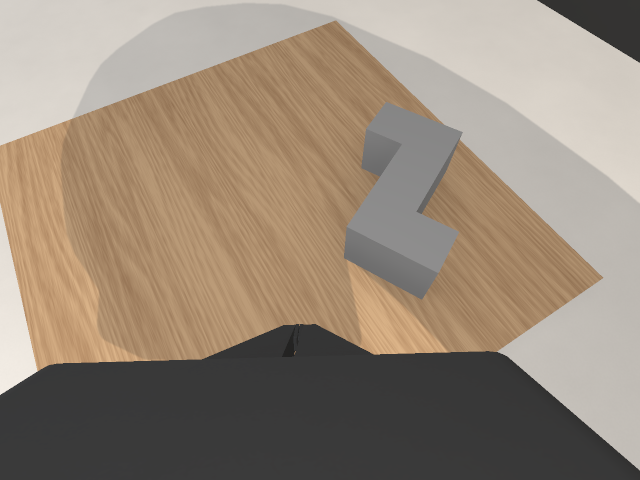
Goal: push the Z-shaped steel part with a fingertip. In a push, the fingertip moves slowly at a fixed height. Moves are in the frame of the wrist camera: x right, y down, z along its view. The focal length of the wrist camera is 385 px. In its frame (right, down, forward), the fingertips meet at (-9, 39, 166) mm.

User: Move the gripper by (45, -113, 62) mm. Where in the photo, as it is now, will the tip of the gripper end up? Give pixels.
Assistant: (381, 115)

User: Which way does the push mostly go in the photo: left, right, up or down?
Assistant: up

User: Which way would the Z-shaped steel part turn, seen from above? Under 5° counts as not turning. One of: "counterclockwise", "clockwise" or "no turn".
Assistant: clockwise
